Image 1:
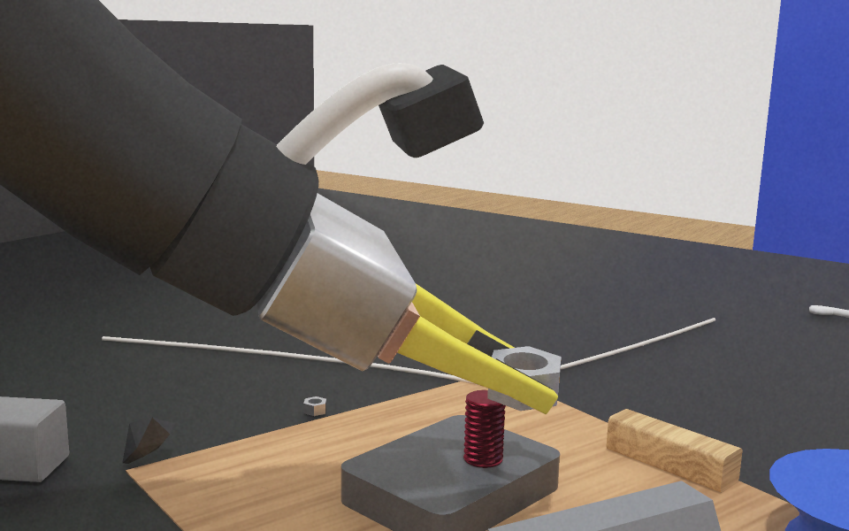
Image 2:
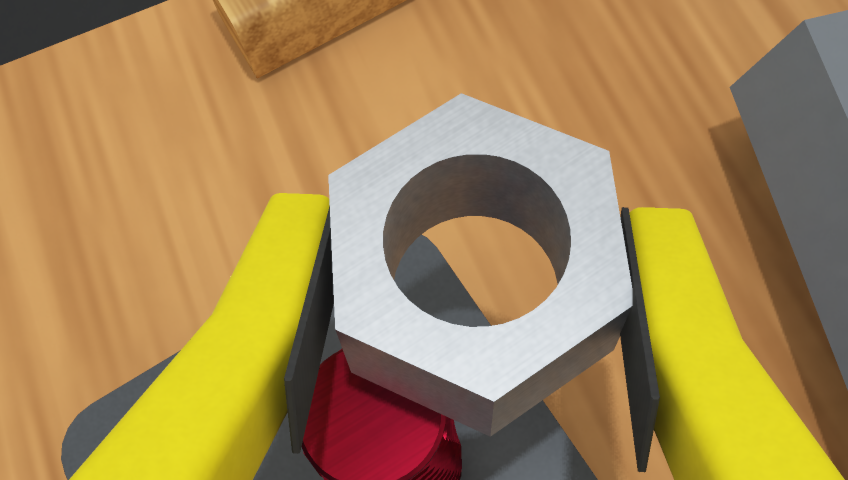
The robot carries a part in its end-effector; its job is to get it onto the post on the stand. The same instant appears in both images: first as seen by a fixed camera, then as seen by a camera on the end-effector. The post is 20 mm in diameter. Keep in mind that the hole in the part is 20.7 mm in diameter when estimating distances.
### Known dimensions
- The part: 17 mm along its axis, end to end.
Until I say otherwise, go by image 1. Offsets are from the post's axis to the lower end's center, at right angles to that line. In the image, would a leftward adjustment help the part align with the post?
Yes
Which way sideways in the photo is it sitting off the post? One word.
right
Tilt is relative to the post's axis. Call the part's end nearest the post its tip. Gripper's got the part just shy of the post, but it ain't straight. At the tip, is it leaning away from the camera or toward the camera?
Away
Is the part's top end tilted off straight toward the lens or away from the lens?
Toward the lens, 3 degrees.
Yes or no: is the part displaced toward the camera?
Yes
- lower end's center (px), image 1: (523, 394)
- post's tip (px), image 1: (485, 396)
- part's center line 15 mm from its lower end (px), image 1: (525, 364)
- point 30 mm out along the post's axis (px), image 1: (488, 337)
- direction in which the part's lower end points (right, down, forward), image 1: [-0.03, 0.95, 0.31]
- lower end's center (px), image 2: (475, 291)
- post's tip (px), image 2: (369, 413)
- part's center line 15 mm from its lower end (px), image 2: (476, 244)
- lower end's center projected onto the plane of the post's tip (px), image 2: (477, 306)
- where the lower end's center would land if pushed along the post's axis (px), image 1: (522, 405)
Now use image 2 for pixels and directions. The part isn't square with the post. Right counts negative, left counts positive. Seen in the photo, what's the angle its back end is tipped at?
-3°
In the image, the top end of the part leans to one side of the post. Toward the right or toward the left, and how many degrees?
Toward the right, 3°
